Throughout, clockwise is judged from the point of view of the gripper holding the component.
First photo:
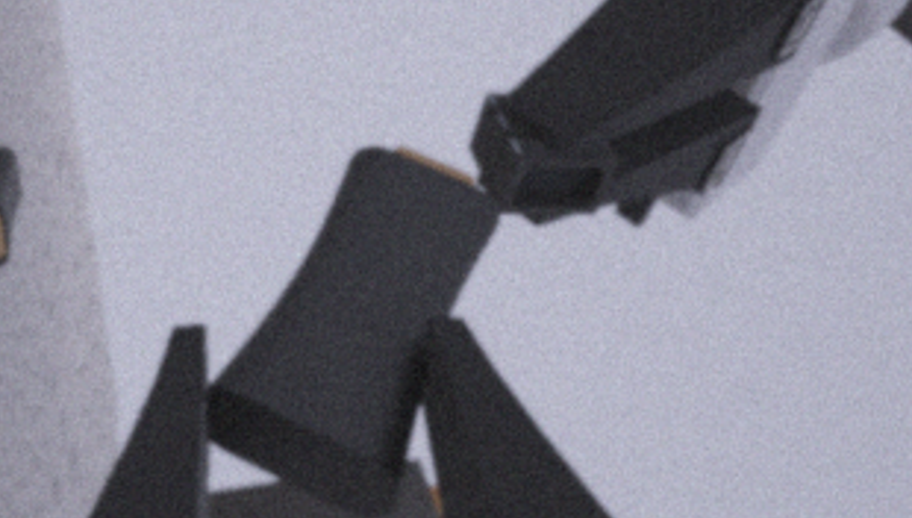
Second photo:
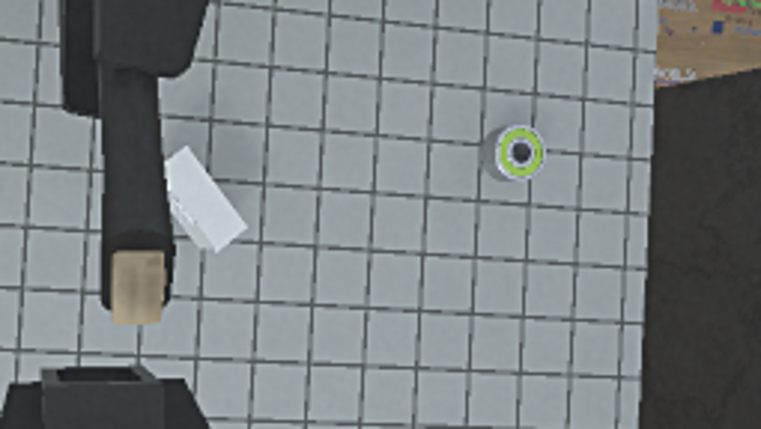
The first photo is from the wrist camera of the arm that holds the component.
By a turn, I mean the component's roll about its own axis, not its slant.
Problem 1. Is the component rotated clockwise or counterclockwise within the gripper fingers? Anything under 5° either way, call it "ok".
Clockwise

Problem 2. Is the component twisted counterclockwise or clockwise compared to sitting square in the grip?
Clockwise
